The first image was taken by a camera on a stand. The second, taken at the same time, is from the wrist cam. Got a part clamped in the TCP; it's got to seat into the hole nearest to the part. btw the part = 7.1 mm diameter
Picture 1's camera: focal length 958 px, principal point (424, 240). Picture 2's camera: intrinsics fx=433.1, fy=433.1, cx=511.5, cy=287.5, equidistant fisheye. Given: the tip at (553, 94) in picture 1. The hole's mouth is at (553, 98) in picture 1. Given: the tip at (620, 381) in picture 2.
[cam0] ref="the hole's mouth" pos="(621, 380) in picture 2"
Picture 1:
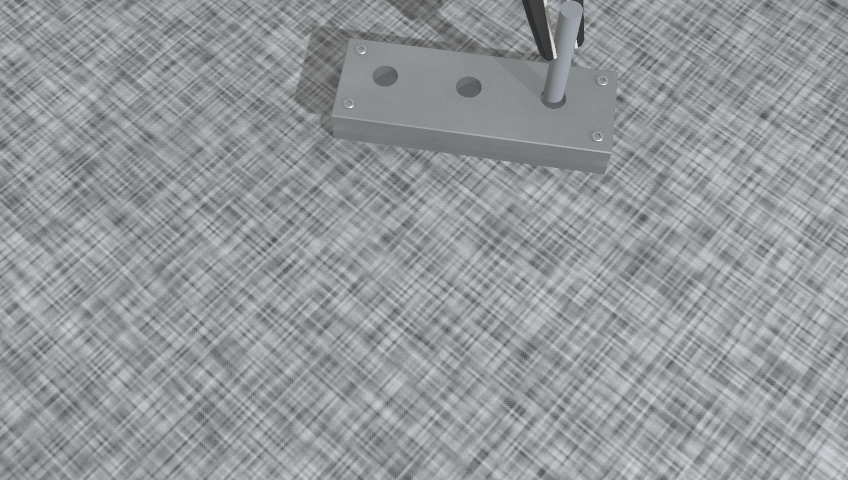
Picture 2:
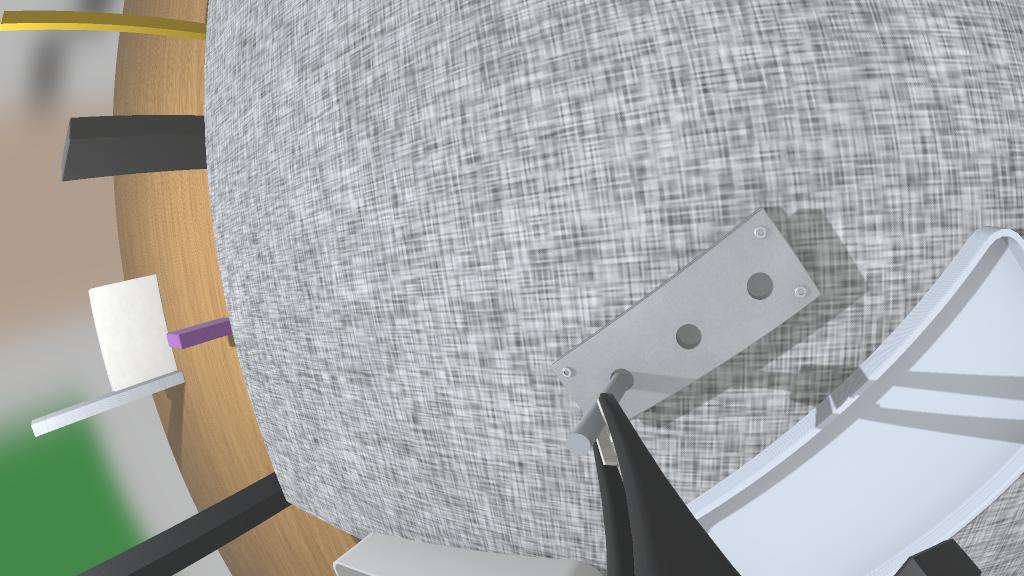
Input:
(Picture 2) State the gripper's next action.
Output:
It's lined up and straight, so slide it straight in.

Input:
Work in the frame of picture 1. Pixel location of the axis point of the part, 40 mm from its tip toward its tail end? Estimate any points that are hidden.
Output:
(569, 20)

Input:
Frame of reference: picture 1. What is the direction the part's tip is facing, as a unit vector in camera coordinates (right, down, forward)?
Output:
[0.00, 0.44, 0.90]

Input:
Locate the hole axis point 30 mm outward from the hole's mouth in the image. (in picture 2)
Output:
(597, 416)

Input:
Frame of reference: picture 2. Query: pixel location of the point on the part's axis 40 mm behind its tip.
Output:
(584, 435)

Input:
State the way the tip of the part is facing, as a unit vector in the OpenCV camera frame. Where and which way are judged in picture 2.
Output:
[0.47, -0.19, 0.86]

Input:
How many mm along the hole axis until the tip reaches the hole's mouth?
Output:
2.6 mm

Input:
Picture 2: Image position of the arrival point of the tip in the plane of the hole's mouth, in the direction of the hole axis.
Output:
(622, 379)

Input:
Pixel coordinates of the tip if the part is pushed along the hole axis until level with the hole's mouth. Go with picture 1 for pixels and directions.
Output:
(552, 98)

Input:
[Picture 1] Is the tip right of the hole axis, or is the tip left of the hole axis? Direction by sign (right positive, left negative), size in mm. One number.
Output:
-0.3
